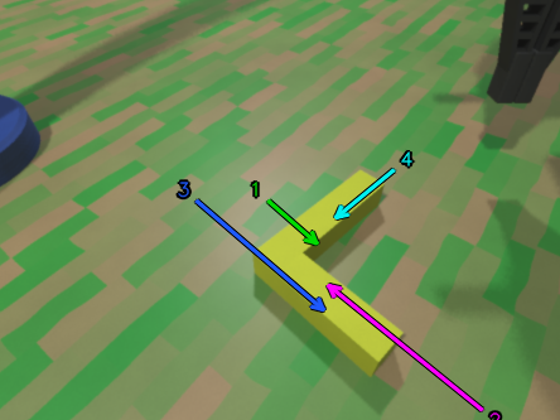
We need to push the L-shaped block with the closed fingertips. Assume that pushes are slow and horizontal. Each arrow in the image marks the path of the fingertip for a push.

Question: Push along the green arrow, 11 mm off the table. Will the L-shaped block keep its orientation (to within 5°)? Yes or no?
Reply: Yes
